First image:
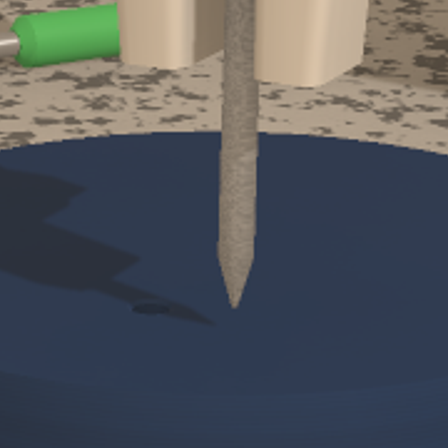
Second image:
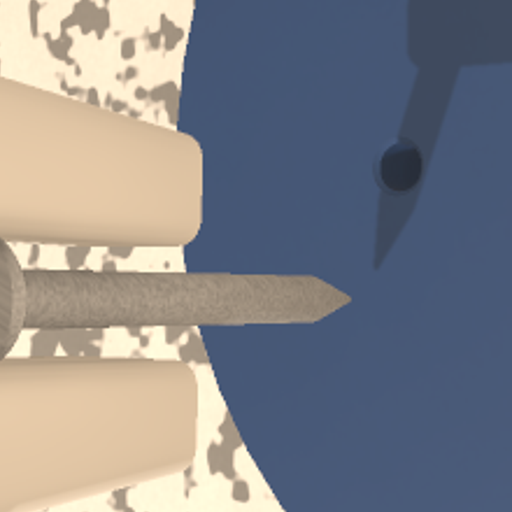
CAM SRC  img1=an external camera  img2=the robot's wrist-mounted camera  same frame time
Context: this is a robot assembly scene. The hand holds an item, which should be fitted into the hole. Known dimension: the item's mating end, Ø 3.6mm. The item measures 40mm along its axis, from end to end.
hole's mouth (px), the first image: (150, 306)
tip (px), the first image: (234, 306)
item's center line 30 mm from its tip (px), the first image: (242, 19)
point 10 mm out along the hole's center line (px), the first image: (151, 215)
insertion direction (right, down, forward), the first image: [0.00, 0.96, 0.28]
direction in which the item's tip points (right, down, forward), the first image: [-0.02, 0.96, 0.28]
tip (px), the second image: (348, 299)
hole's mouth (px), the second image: (397, 166)
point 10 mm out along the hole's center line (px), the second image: (328, 153)
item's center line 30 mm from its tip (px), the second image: (83, 299)
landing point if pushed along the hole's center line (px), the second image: (366, 299)
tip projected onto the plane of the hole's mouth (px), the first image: (234, 331)
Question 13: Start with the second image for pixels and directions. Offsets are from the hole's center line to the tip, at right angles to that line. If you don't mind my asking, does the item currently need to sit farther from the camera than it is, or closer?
closer
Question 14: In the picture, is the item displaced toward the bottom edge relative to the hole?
Yes
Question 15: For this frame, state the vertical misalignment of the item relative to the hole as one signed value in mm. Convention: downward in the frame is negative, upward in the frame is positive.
-11.2 mm
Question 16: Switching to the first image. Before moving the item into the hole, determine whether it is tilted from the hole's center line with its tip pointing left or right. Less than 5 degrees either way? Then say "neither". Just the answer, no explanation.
neither
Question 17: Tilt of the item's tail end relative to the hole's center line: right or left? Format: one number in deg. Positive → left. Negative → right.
-1
